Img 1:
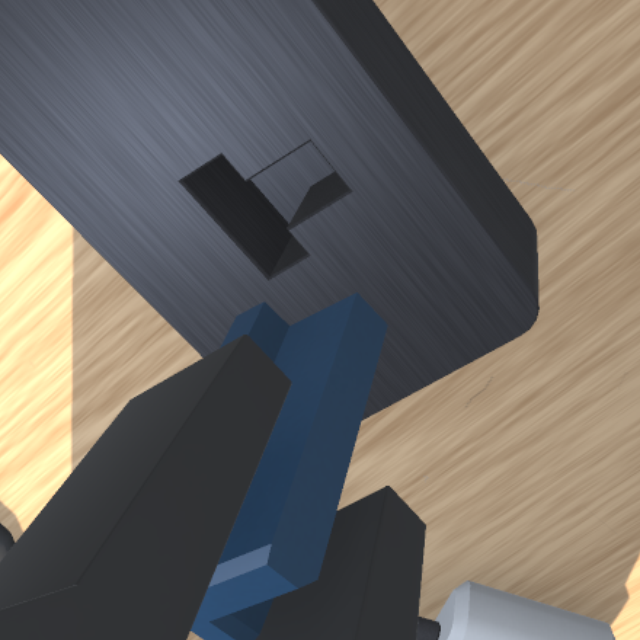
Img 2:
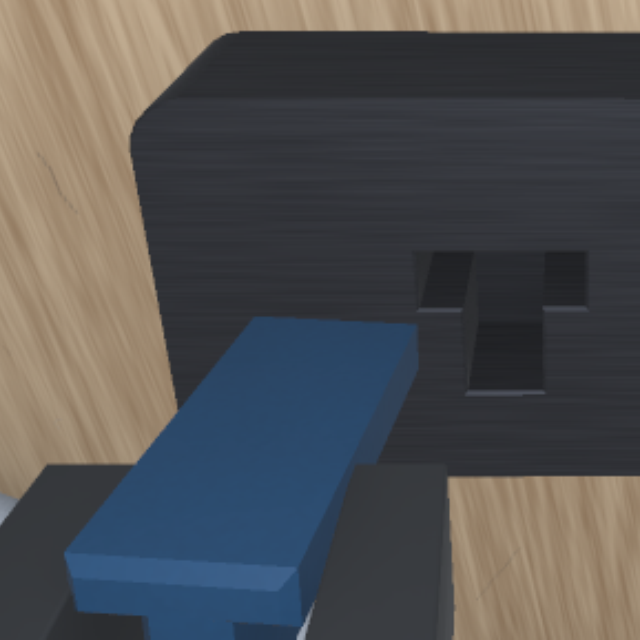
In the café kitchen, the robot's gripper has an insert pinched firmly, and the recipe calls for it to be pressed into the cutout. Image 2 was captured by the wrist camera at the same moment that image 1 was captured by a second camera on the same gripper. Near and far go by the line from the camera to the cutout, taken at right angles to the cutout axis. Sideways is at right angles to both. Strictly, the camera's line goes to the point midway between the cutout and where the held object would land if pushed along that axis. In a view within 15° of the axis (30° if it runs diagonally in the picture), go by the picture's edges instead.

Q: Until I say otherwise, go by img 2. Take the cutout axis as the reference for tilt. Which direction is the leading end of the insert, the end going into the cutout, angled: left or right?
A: right
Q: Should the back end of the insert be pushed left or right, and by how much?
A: Right, 6.3°
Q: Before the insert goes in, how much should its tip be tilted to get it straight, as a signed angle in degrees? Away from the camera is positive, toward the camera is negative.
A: -4.8°
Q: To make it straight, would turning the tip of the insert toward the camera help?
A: Yes
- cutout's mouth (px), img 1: [277, 199]
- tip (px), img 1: [326, 326]
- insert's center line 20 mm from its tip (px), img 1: [275, 463]
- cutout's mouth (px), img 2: [503, 324]
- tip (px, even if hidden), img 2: [343, 387]
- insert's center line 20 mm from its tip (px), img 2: [264, 526]
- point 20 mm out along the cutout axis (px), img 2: [488, 456]
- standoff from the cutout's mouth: 10.6 mm
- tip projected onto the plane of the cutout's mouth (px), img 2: [364, 323]
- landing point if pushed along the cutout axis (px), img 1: [344, 280]
